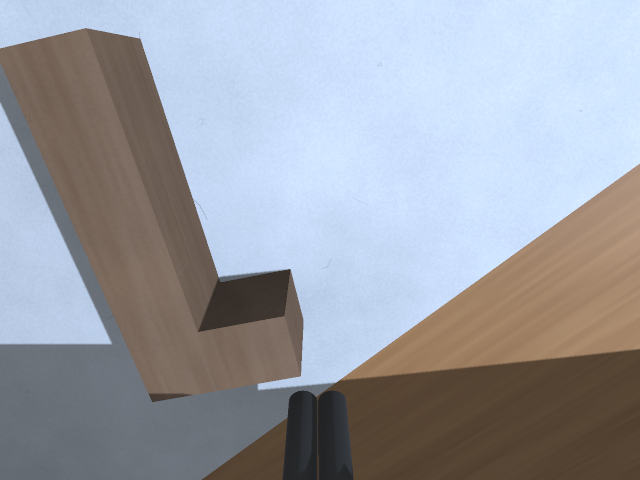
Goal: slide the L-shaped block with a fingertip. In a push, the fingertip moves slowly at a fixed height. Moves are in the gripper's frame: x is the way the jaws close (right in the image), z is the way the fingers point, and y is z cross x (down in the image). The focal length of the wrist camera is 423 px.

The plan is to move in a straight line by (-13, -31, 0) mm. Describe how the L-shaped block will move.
It slides, and turns counterclockwise by about 10° (seen from above).

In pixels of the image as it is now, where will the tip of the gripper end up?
(273, 319)

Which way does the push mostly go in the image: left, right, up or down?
up

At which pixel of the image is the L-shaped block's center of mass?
(170, 248)

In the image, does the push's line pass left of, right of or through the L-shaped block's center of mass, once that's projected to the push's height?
Right of it

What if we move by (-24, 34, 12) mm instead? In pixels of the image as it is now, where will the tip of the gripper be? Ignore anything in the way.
(251, 451)
